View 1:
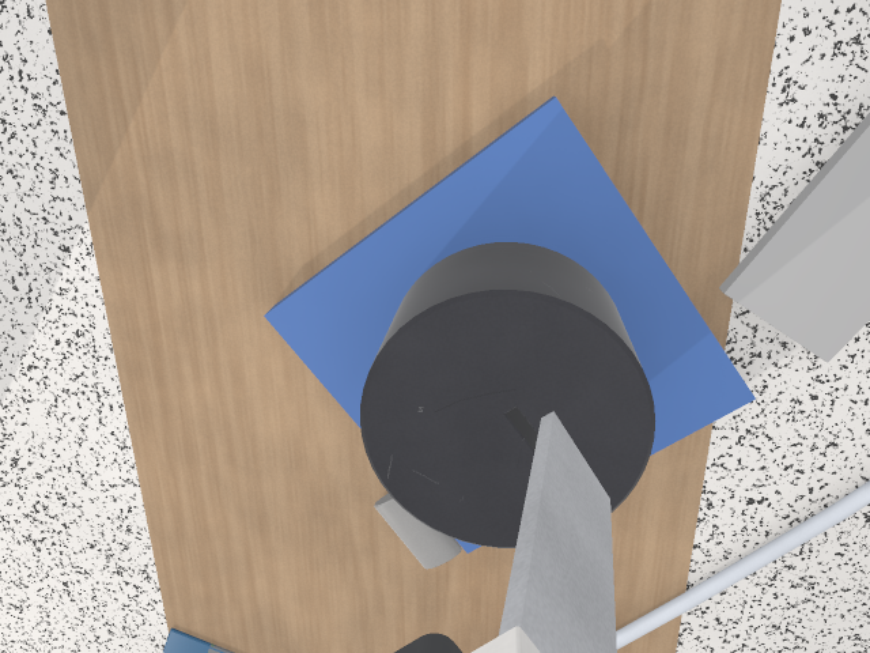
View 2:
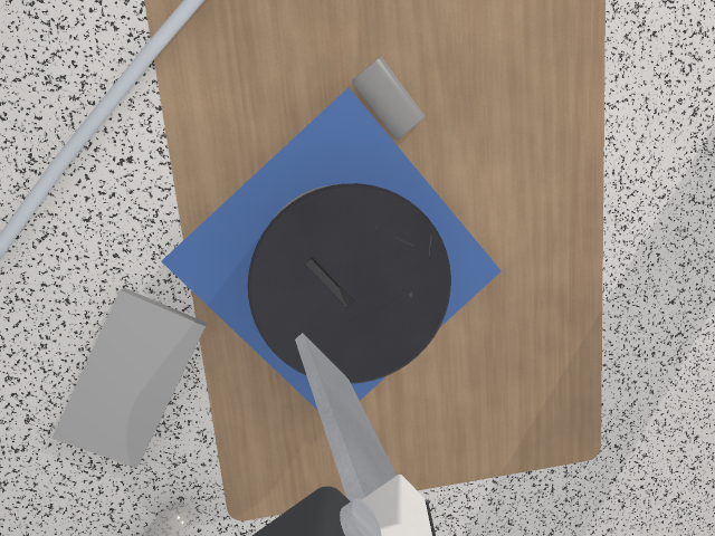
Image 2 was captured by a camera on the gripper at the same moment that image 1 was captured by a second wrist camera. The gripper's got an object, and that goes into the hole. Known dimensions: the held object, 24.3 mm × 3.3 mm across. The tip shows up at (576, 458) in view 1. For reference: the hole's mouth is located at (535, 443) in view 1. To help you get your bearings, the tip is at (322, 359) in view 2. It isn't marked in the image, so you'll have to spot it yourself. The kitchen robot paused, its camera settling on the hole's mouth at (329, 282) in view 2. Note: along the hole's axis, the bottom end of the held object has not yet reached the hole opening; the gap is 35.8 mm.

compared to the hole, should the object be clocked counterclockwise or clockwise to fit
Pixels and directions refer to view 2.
counterclockwise

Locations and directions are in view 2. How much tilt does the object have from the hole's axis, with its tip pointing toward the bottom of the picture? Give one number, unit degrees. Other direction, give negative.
-5

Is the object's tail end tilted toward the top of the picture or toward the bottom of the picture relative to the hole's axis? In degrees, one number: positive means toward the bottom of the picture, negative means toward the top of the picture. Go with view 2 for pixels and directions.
5

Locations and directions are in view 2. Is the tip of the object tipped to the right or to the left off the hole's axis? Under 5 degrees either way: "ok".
Left

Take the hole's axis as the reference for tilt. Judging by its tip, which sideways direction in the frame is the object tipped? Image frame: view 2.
Left

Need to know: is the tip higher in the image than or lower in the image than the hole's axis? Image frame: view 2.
Lower

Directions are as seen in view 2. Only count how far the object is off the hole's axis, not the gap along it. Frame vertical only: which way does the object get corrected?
Toward the top

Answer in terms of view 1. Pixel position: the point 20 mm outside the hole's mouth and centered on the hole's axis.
(538, 483)

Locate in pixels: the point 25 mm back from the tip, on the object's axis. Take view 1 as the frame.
(572, 516)

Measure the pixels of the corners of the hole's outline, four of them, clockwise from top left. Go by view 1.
(505, 414), (516, 407), (565, 470), (554, 476)

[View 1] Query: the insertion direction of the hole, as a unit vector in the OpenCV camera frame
[0.10, -0.36, 0.93]

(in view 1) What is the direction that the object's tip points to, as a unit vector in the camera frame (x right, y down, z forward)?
[0.22, -0.25, 0.94]

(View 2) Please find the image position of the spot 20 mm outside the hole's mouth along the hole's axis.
(334, 294)

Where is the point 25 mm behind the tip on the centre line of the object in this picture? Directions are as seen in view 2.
(339, 399)

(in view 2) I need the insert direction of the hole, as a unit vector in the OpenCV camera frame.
[-0.13, -0.17, 0.98]

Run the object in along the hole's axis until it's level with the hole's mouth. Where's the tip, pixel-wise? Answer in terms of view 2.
(317, 327)

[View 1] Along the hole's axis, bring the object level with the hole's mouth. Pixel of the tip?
(564, 387)
